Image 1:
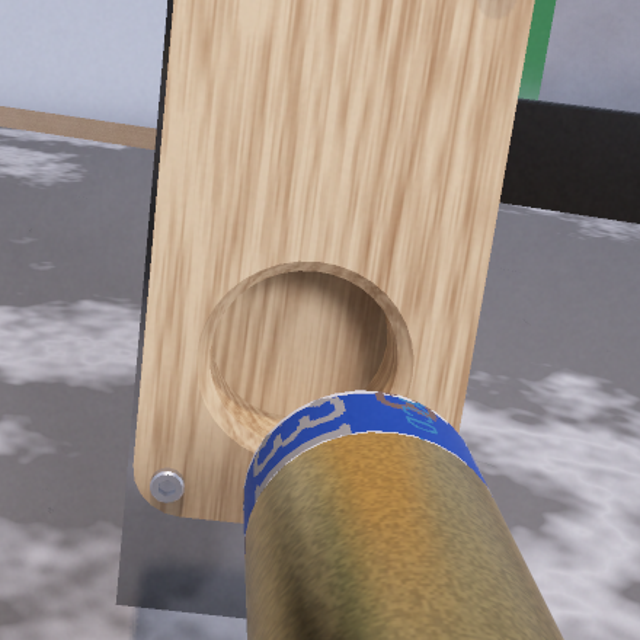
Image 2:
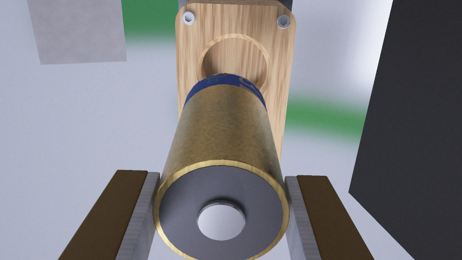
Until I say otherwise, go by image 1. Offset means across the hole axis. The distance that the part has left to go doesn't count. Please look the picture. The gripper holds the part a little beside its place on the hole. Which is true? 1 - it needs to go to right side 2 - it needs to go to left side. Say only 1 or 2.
2

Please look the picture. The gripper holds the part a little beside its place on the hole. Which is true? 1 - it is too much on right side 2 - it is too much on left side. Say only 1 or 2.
1

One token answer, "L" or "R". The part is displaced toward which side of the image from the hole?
R
